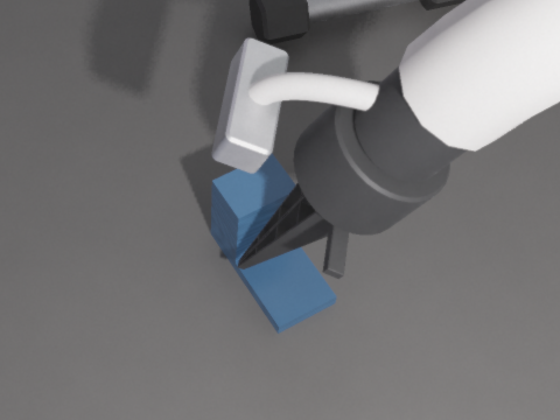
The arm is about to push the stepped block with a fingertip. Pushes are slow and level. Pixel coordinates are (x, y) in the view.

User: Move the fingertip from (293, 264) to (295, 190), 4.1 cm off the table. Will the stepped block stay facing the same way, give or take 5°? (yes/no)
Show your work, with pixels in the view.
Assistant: In the view, it goes mostly up.
The center of mass is at (259, 226). Projected to the push's height, it's at (260, 215).
The push's line passes right of the center of mass.
Pushing up, right of the center of mass, turns it counterclockwise.
Answer: no
